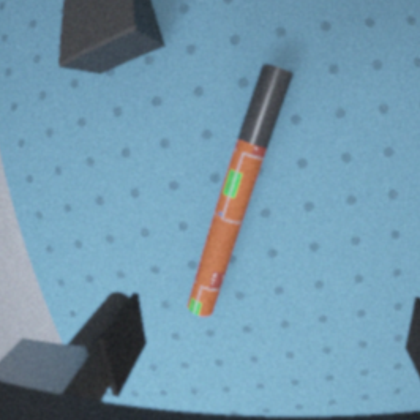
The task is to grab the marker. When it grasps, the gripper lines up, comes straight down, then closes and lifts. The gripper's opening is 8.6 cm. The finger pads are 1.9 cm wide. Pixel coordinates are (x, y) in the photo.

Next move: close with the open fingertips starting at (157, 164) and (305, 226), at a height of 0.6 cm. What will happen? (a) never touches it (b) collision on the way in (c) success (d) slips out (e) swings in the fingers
c
